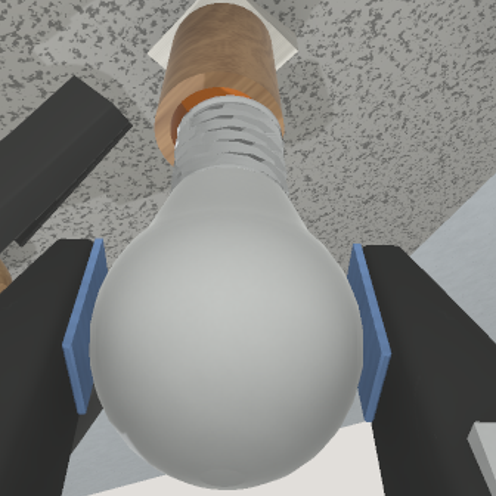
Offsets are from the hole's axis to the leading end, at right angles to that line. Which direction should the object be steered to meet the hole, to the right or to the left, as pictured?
It should be steered to the left.
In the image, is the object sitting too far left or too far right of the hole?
Right
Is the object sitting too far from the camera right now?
No
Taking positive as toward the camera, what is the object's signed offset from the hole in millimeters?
+8 mm
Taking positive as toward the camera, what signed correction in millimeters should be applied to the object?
-8 mm
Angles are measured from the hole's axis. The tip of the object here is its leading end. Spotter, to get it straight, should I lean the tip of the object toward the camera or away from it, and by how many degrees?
Away from the camera, 7°
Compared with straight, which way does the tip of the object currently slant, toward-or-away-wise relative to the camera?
Toward the camera
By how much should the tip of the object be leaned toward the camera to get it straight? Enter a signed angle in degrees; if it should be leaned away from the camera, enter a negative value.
-7°
